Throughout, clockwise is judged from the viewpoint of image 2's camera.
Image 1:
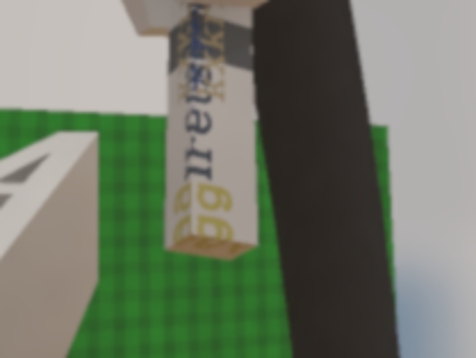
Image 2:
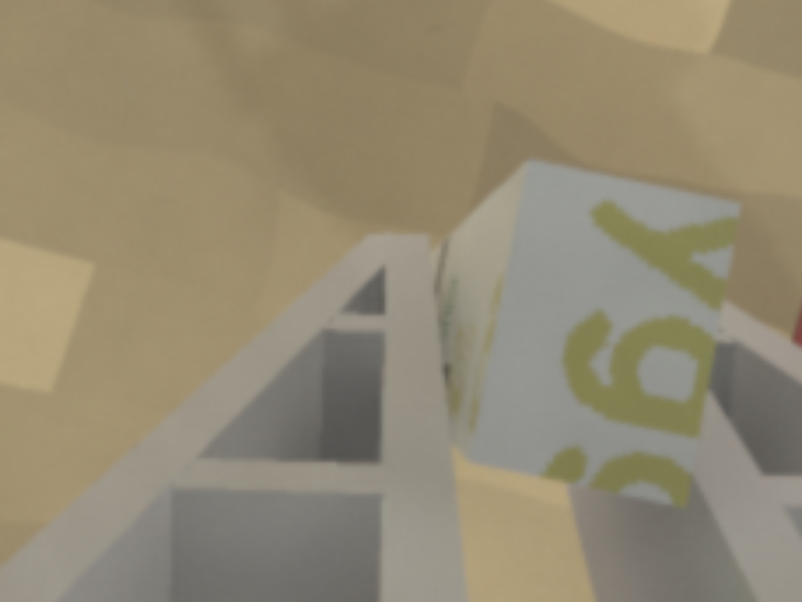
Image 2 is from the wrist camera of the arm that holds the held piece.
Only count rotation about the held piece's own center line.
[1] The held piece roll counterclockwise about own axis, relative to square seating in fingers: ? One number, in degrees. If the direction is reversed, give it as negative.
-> -10
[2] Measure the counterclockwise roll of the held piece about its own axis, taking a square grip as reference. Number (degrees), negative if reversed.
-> -10
